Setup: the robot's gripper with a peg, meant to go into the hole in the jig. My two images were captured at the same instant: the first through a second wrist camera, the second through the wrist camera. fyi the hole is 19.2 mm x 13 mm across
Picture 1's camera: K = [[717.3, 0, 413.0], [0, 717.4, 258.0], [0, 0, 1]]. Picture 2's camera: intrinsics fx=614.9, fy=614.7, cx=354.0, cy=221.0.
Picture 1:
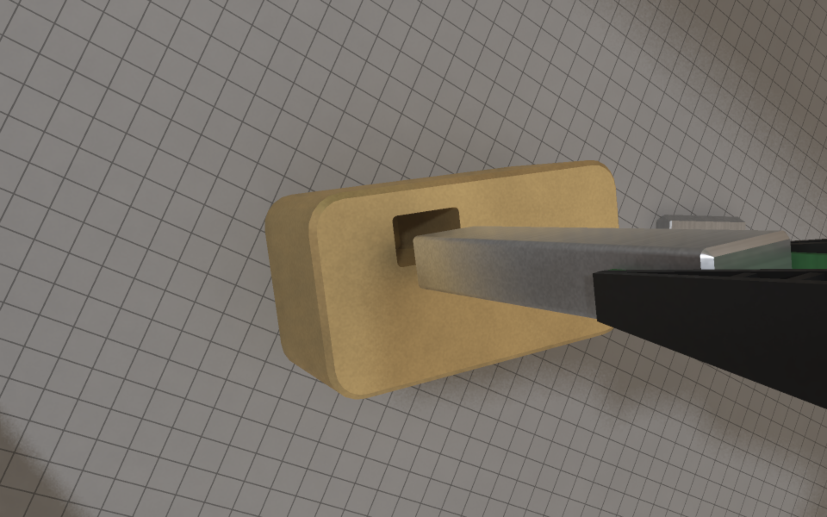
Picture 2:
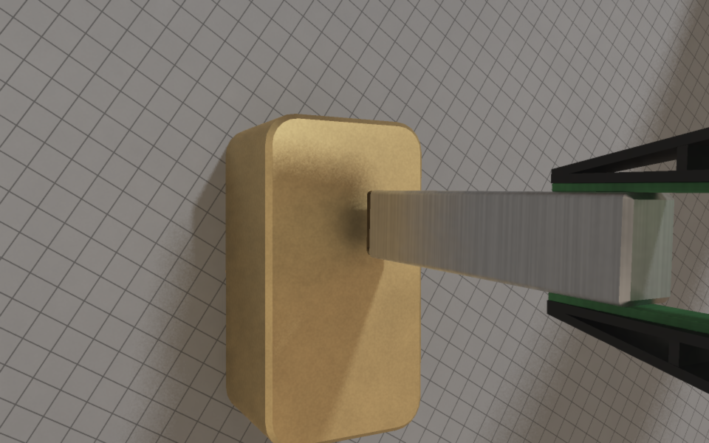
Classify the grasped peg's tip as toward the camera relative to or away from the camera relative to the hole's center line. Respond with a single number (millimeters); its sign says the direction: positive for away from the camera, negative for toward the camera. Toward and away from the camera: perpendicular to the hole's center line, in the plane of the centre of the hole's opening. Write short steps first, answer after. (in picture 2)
Picture 2: tip at [387, 223], hole at [385, 222]
Picture 1: tip at [447, 256], hole at [428, 236]
Let g be the gap along the axis, d the offset away from picture 2's camera, and s the offset downward in picture 2
s ≈ 0.2 mm
In picture 2 it looks 0.4 mm out along the axis: 0.51 g + 0.86 d = 0.4
In picture 1 it looks 4.4 mm across the axis (down is positive): -0.98 d - 0.19 s = 4.4
Solving: g = 8.4 mm, d = -4.5 mm
=> -4.5
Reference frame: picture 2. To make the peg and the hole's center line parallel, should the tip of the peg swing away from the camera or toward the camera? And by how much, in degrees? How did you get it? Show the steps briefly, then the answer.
If it were straight, the peg would be seen about 31° from end-on
It's seen about 32° from end-on
Its back end leans 32 - 31 = 1° away from the camera, so its tip points toward the camera
=> Away, 1 degree
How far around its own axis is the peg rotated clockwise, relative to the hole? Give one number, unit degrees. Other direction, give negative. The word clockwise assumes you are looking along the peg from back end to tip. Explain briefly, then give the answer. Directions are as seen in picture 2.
Across its tip, its midline runs from [386, 252] to [387, 194]
Matched to the hole, that would run from [386, 252] to [387, 194]
So it's rolled about 0°
=> 0
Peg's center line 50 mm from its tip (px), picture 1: [588, 268]
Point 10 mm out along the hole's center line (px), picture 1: [448, 238]
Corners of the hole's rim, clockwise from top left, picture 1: [391, 216], [458, 206], [463, 255], [397, 268]
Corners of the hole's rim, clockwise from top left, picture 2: [366, 190], [404, 191], [403, 254], [366, 255]
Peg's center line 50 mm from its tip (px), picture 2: [508, 235]
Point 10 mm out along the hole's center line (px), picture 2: [403, 223]
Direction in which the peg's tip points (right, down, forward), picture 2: [-0.48, -0.05, 0.88]
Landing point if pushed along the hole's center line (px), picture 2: [372, 223]
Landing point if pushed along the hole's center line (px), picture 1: [430, 254]
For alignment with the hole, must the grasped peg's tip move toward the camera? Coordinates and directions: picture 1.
Yes
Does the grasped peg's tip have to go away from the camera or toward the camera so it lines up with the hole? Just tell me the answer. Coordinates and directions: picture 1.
Toward
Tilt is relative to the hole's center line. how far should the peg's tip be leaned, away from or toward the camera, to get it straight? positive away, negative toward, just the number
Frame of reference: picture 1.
+2°
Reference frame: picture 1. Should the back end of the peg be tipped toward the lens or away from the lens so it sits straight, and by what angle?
Toward the lens, 2°
